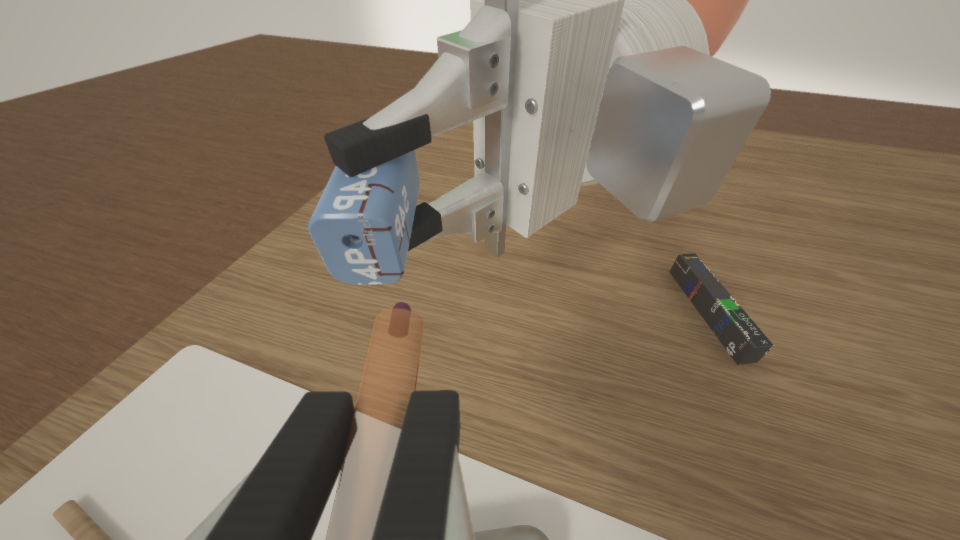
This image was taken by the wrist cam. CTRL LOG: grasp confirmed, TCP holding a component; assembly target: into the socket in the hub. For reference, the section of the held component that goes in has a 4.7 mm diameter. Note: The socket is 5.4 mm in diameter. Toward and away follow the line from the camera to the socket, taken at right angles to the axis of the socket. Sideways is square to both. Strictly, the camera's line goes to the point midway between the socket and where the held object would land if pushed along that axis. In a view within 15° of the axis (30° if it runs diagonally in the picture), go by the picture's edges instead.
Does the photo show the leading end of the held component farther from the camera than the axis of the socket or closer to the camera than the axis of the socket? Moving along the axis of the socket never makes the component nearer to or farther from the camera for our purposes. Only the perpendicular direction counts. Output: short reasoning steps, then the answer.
Tip at (402, 306), socket at (352, 242)
Gap along the axis ≈ 15.8 mm
Pushed straight in, it lands at (410, 261)
Its miss has a component of 4.5 px farther from the camera
Scale that way ≈ 2.44 px/mm
Offset = 4.5 / 2.44 = 1.8 mm
So: farther
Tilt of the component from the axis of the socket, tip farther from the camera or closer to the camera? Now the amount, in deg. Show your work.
If it were straight, the component would be seen about 55° from end-on
It's seen about 55° from end-on
Its back end leans 55 - 55 = 0°
So: 0°
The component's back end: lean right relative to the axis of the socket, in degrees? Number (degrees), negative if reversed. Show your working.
Tip at (402, 306)
30 mm back along its center line: (381, 428)
If it were straight, that would be at (381, 428)
The difference has a component of 0.0 px left
At about 5.08 px/mm, that's 0.0 / 5.08 = 0.0 mm
Its back end leans asin(0.0 / 30) = 0° that way
So: 0
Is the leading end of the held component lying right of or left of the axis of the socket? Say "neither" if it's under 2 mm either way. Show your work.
Tip at (402, 306), socket at (352, 242)
Gap along the axis ≈ 15.8 mm
Pushed straight in, it lands at (410, 261)
Its miss has a component of 60.3 px right
Scale that way ≈ 3.74 px/mm
Offset = 60.3 / 3.74 = 16.1 mm
So: right
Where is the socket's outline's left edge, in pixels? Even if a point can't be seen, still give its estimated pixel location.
(342, 240)
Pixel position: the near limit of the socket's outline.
(353, 235)
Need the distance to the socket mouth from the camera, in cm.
10.2 cm
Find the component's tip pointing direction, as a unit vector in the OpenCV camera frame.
[-0.01, -0.75, 0.66]
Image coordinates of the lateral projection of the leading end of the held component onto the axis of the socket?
(337, 288)
